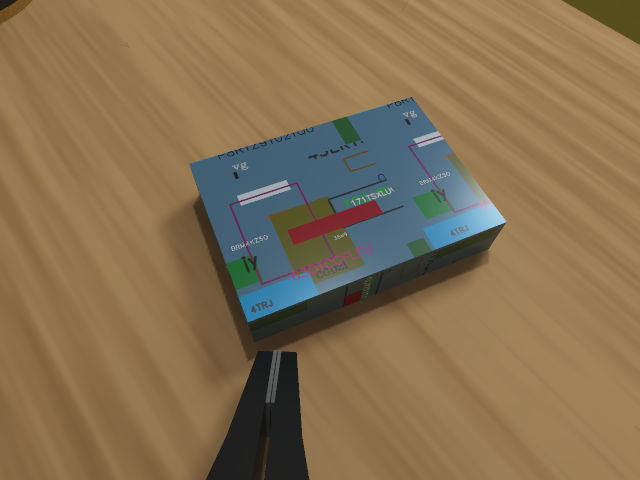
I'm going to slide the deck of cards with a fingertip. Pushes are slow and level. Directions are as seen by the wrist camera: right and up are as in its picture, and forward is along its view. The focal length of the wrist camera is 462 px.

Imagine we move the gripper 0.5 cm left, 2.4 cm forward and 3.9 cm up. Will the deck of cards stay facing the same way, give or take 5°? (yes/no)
no
